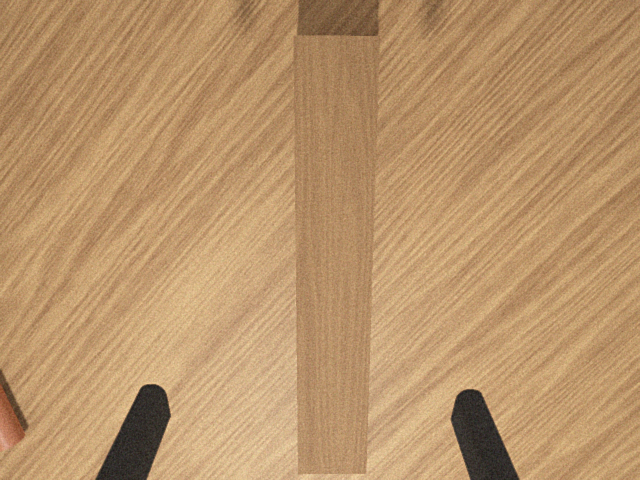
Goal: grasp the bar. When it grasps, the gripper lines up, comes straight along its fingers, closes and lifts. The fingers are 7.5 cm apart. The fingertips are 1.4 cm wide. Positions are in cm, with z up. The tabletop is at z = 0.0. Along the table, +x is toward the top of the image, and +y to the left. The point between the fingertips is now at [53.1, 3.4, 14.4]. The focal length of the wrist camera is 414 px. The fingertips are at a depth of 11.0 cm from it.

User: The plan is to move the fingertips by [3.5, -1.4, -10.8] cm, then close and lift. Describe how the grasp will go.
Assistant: The fingers miss it, and close on air.
